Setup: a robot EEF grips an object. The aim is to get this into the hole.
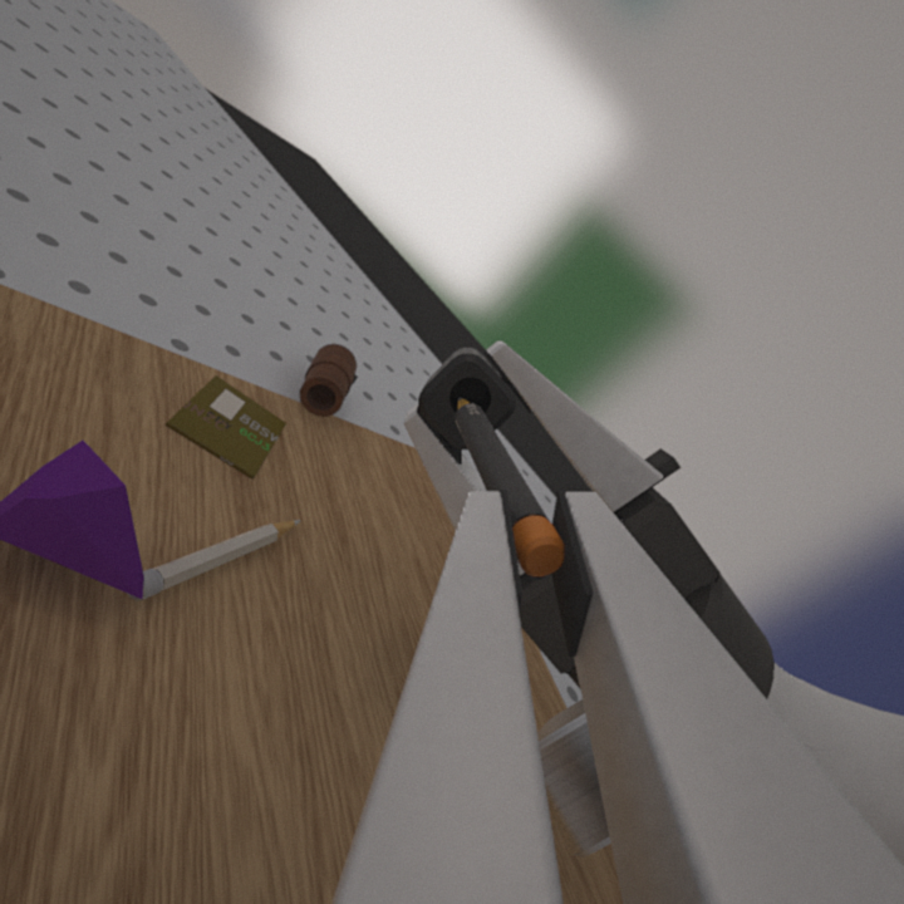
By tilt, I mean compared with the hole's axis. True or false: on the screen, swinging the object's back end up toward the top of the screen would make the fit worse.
False
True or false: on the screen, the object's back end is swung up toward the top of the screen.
False
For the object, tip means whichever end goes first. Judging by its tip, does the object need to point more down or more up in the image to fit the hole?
down
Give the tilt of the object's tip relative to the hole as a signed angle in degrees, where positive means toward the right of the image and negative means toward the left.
-10.5°
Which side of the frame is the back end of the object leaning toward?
Right
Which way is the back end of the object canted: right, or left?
It's canted right.
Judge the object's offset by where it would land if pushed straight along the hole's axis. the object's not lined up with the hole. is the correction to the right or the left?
to the right
